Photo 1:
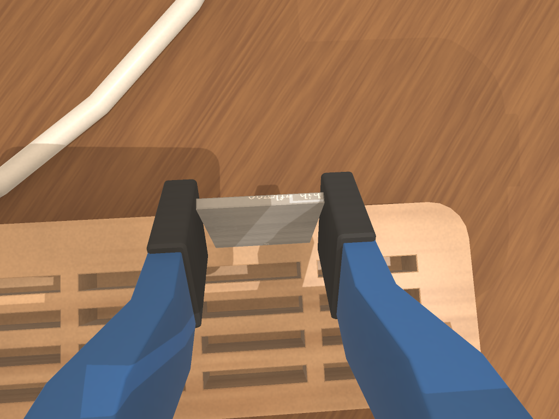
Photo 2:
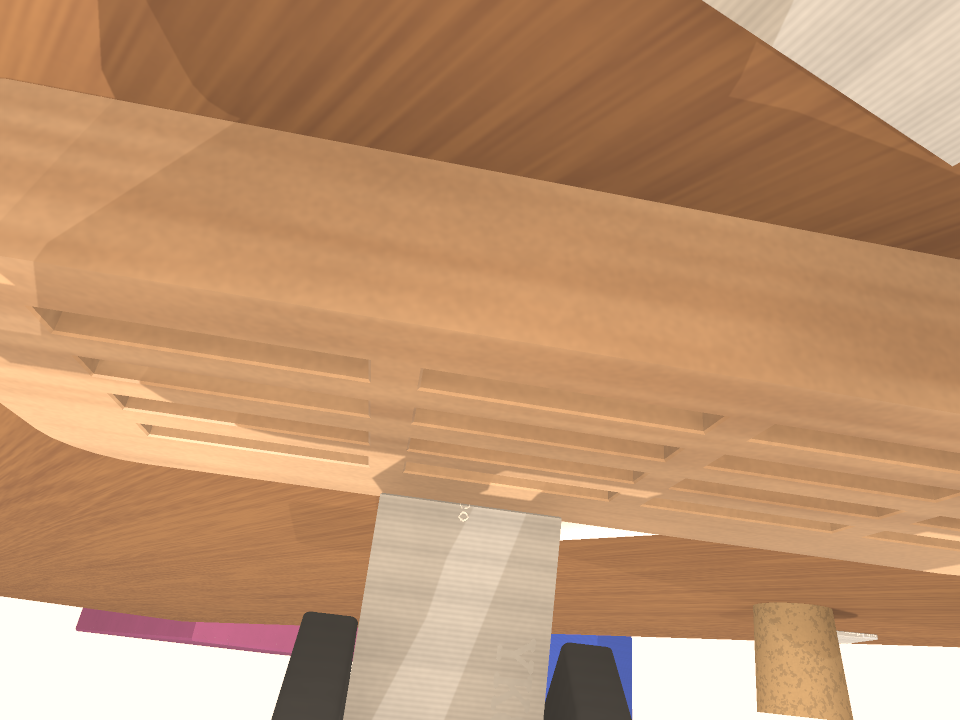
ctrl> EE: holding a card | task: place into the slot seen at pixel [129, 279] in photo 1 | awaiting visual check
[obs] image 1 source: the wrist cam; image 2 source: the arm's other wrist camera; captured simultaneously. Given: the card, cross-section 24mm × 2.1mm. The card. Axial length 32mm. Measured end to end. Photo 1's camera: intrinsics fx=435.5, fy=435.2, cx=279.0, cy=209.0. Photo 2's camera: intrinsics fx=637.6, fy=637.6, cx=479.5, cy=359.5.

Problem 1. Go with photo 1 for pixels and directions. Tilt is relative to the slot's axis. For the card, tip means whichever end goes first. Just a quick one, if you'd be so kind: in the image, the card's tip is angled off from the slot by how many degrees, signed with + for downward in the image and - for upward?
+11.8°
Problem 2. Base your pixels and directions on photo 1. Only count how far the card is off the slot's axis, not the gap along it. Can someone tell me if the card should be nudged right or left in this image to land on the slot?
It should be nudged left.
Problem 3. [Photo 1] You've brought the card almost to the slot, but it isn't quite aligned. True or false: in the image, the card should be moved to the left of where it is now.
True
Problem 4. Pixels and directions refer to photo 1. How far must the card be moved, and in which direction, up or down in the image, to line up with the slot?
9.7 mm down
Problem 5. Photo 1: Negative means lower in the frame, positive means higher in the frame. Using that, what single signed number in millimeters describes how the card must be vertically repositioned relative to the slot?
-9.7 mm
